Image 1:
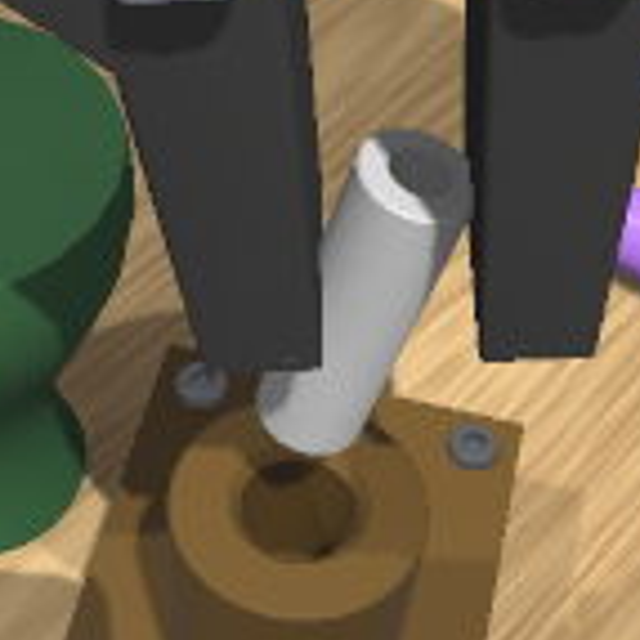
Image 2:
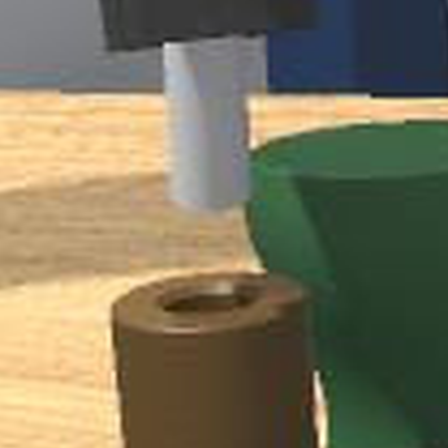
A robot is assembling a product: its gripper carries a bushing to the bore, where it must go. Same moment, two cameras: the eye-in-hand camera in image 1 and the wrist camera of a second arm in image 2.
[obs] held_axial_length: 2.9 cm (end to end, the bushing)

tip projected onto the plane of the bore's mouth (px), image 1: [300, 489]
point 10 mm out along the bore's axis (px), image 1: [307, 438]
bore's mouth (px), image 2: [208, 298]
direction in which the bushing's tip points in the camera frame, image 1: [-0.35, 0.63, 0.69]
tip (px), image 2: [211, 195]
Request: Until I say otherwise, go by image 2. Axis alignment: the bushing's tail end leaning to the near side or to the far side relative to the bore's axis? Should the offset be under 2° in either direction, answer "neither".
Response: near side
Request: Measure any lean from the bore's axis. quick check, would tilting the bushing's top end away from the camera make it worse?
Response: no
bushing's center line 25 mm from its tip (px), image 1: [403, 208]
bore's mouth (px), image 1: [299, 502]
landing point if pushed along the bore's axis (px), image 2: [220, 296]
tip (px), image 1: [309, 408]
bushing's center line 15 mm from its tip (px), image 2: [206, 73]
